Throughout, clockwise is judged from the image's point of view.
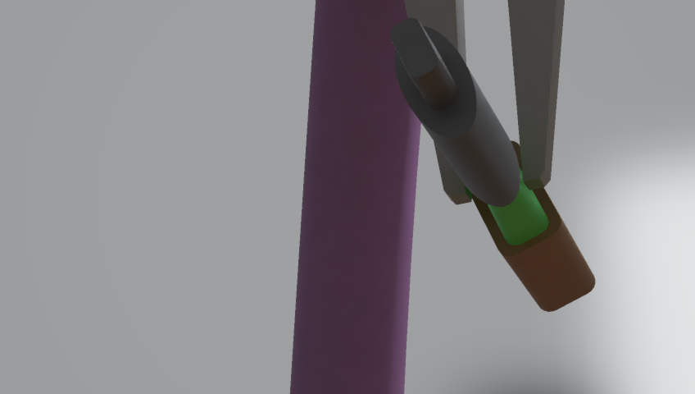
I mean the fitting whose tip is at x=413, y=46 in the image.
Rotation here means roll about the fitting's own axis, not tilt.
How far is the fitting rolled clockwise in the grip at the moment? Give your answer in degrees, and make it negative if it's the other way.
-21
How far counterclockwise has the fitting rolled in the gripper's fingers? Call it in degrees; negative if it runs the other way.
21
